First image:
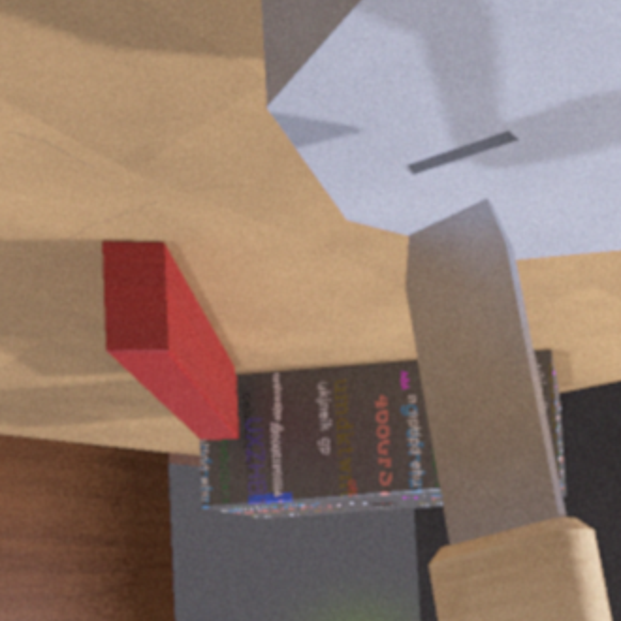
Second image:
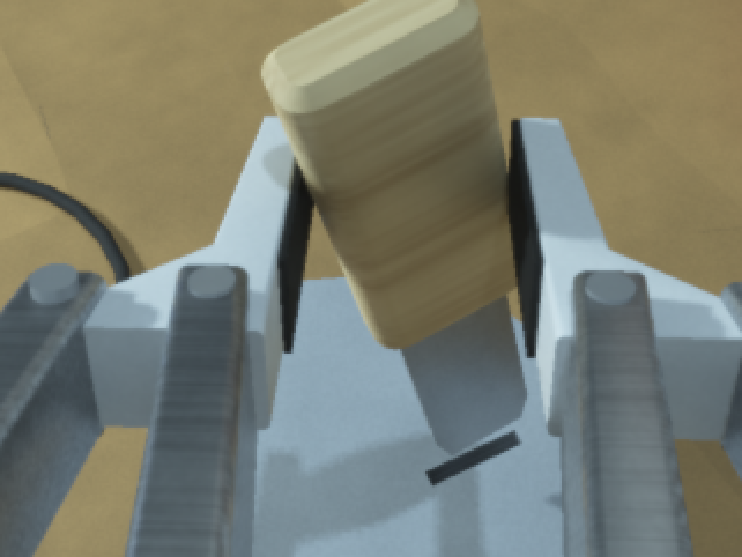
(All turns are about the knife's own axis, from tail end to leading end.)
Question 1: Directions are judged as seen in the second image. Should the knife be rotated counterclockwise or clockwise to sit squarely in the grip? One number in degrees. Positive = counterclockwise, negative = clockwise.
-28

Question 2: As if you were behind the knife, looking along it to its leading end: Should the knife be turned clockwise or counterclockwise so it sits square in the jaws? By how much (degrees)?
Clockwise, 28°

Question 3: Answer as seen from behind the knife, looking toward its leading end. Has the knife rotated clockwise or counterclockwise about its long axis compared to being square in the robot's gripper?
Counterclockwise

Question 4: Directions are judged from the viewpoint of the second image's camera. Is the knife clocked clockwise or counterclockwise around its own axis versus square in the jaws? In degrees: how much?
Counterclockwise, 28°

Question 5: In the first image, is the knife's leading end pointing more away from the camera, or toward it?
Away
